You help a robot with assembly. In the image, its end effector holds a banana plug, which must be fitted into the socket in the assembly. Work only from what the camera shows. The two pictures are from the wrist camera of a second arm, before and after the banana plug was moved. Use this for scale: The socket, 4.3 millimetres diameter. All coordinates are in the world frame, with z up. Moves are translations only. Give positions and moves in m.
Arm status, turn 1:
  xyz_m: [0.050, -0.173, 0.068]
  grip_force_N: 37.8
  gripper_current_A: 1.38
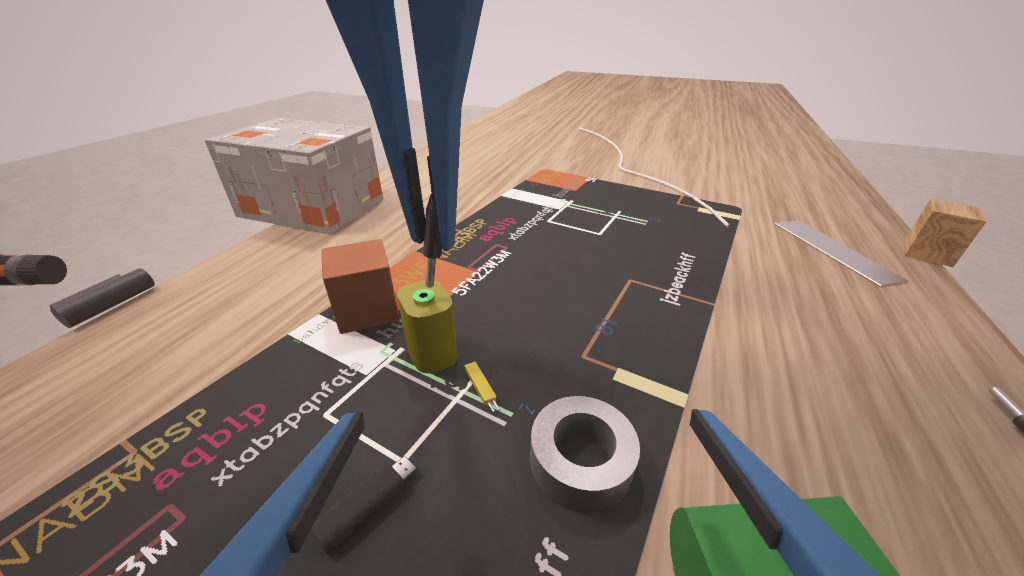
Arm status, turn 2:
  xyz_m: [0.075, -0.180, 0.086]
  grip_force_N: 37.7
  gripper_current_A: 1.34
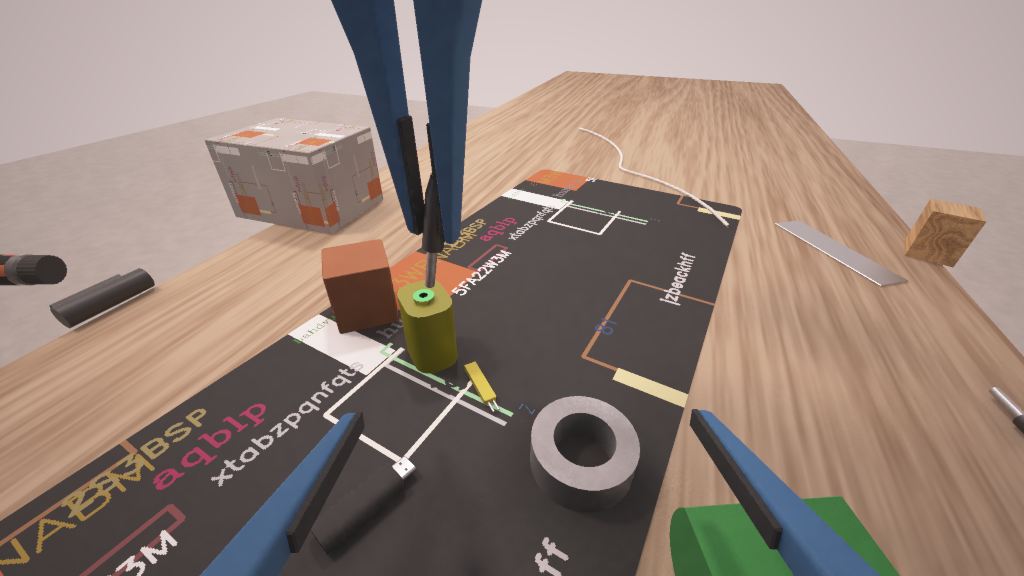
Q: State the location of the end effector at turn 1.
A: [0.050, -0.173, 0.068]

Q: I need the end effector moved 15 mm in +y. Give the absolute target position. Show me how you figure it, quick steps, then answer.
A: Now at [0.075, -0.180, 0.086]
Move by [0.000, 0.015, 0.000]
x: 0.075 + 0.000 = 0.075
y: -0.180 + 0.015 = -0.165
z: 0.086 + 0.000 = 0.086
Final answer: [0.075, -0.165, 0.086]
